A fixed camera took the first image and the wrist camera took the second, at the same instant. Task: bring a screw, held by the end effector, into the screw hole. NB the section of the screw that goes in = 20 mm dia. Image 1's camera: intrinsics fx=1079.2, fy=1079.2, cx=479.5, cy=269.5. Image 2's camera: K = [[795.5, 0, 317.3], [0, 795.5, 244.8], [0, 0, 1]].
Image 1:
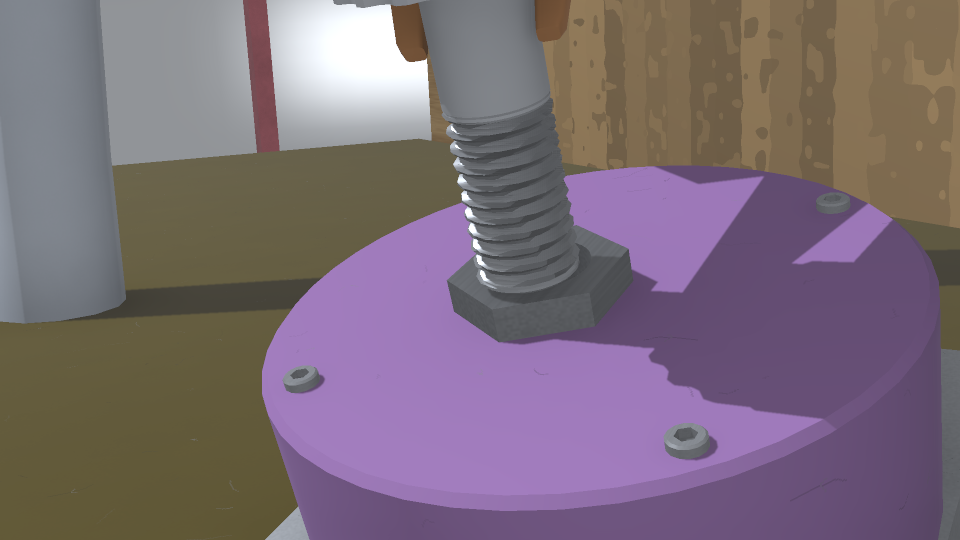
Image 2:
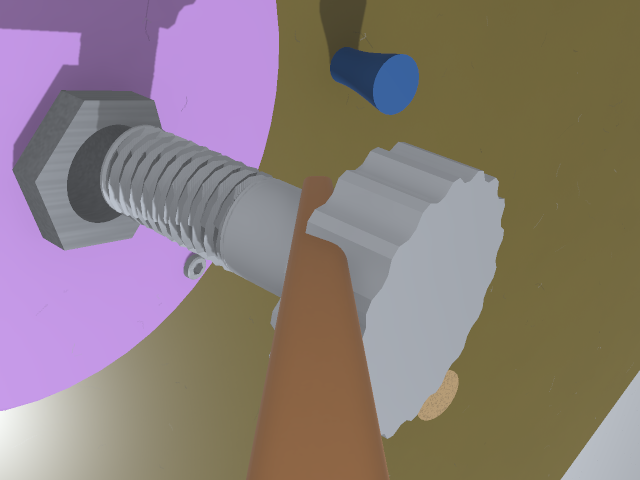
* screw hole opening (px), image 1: [536, 264]
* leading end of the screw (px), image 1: [529, 271]
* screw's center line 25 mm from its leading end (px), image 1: [505, 147]
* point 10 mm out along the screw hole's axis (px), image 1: [528, 217]
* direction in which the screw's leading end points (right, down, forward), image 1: [0.19, 0.89, 0.42]
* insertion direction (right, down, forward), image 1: [0.19, 0.89, 0.42]
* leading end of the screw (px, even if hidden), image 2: [135, 168]
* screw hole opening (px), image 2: [110, 174]
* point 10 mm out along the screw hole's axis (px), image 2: [143, 191]
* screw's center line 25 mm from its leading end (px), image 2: [223, 210]
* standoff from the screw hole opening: 1.4 mm
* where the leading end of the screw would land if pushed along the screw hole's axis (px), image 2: [130, 166]
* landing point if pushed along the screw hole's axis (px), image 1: [530, 277]

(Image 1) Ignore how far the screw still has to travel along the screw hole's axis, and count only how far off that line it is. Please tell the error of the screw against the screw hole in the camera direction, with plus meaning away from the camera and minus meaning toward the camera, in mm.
-5.2 mm

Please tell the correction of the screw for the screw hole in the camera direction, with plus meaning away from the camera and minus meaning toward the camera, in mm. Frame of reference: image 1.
+5.2 mm

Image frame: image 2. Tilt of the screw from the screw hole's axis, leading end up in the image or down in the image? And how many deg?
0 degrees

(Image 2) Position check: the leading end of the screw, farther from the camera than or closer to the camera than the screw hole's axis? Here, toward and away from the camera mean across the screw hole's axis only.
farther

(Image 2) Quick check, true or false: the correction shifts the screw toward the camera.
True
